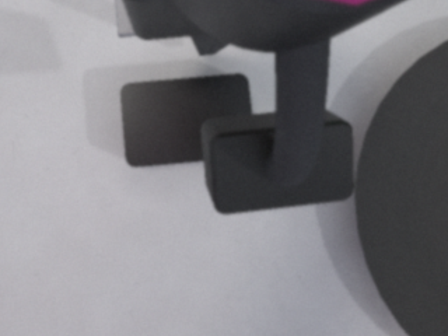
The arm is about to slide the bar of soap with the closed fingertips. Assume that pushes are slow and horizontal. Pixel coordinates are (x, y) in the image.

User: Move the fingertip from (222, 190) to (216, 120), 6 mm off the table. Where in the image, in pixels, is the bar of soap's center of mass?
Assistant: (186, 119)

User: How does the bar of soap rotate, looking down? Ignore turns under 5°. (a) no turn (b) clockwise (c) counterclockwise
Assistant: c
